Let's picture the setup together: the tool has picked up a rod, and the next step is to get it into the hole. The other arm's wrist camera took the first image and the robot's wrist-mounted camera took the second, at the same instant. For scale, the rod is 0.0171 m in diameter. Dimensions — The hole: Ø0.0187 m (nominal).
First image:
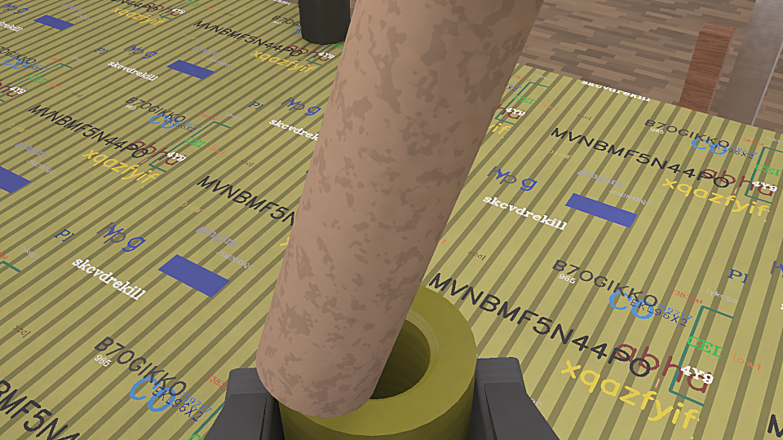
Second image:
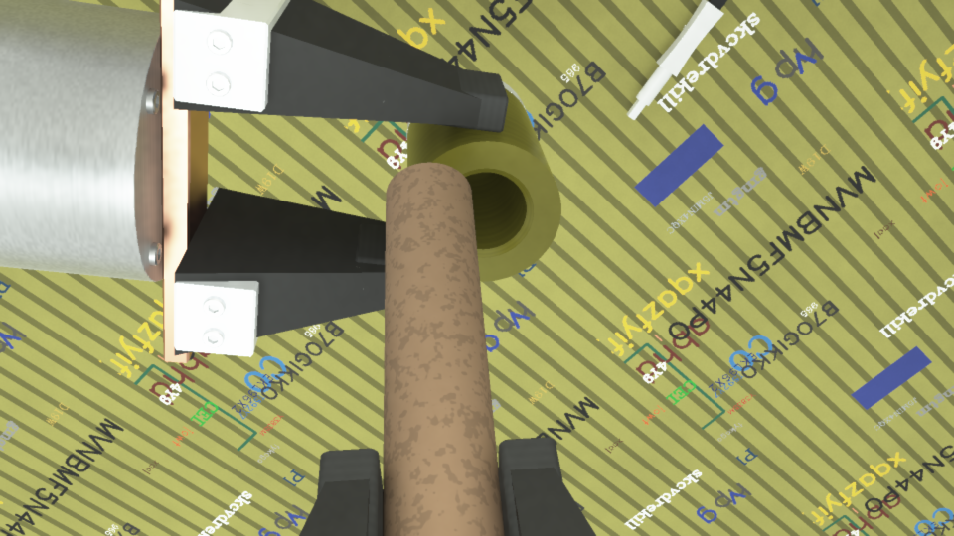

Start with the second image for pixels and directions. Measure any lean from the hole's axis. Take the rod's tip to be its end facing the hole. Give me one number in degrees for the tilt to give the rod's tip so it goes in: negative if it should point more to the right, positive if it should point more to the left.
+2°
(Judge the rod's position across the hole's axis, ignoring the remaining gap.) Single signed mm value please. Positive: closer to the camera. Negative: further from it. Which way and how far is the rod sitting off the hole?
12
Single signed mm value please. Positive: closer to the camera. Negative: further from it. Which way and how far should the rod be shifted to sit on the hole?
-12
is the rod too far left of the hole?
yes
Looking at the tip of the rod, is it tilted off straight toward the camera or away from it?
Toward
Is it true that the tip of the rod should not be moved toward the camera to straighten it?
Yes
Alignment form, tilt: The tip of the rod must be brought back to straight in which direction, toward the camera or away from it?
The tip must be brought back 18° away from the camera.
